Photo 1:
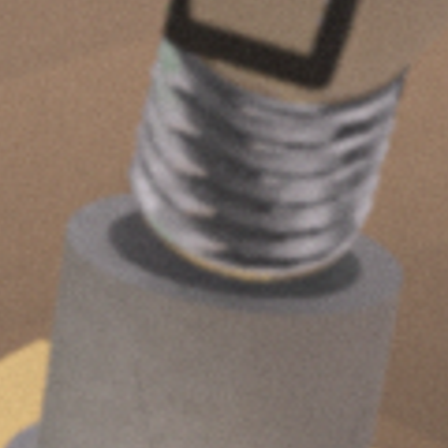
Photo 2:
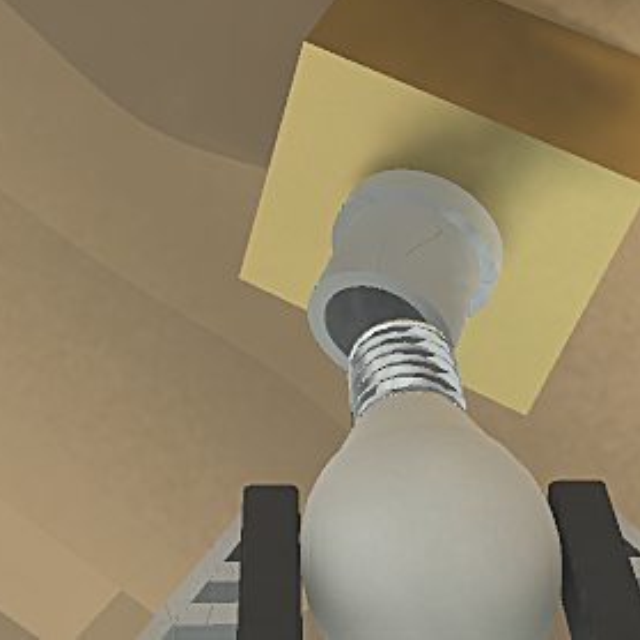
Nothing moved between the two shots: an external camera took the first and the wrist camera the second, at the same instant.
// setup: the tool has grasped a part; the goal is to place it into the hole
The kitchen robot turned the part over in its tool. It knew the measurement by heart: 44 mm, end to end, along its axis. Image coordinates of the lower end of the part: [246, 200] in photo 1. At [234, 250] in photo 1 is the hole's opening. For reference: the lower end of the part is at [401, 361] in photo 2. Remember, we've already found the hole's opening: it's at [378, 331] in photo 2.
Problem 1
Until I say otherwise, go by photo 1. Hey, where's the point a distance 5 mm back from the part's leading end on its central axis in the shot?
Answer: [263, 134]
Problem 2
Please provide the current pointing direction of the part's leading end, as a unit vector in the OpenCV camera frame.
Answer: [-0.14, 0.58, 0.81]
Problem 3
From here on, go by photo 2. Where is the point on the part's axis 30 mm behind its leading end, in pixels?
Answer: [428, 551]
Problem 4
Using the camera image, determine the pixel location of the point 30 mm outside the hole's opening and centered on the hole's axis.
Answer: [295, 515]
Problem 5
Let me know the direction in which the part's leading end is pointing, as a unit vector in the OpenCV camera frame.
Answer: [0.04, -0.38, 0.92]
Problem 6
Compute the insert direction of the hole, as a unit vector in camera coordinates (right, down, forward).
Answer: [0.40, -0.48, 0.78]
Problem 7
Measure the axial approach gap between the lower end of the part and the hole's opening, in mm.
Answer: 4.7 mm
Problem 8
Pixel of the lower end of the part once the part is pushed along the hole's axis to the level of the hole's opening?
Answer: [412, 335]
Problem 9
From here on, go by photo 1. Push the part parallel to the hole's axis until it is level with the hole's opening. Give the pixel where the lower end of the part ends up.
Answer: [233, 278]
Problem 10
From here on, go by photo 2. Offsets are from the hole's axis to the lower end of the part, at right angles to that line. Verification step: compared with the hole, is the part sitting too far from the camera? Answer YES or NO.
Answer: NO
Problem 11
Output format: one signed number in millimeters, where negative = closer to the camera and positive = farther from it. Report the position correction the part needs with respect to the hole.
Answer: 2.1
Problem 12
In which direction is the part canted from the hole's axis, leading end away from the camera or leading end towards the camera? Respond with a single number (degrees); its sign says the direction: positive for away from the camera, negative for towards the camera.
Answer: +14
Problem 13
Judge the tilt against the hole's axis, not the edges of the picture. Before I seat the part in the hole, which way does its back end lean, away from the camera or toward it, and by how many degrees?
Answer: Toward the camera, by 14 degrees.
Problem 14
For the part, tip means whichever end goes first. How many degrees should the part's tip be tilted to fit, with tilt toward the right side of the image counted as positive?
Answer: 19°
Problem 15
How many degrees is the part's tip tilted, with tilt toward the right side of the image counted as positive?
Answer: -19°
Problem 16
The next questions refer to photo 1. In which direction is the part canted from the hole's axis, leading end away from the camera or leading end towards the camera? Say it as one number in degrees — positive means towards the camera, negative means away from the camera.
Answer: -23
